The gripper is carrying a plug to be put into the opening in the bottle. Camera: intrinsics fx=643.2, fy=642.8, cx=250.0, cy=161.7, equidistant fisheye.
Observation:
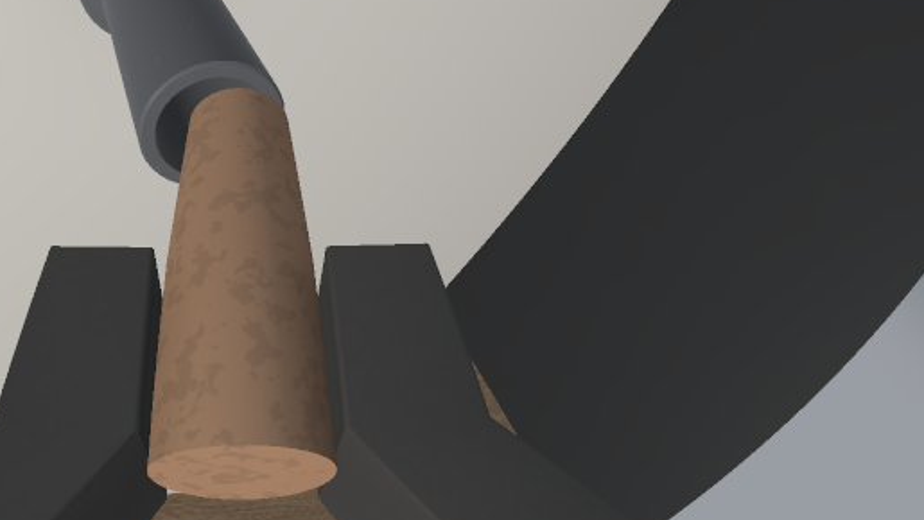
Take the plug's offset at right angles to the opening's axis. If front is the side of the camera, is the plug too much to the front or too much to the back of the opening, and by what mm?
Too much to the front, 1.4 mm.

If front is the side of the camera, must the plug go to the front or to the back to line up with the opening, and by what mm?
To the back, 1.4 mm.

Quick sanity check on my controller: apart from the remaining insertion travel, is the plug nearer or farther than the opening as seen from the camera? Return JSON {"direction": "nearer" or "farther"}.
{"direction": "nearer"}

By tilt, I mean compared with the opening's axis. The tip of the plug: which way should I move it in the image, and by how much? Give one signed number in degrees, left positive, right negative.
17°

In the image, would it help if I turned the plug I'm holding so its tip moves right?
No

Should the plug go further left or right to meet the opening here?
left

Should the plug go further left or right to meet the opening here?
left
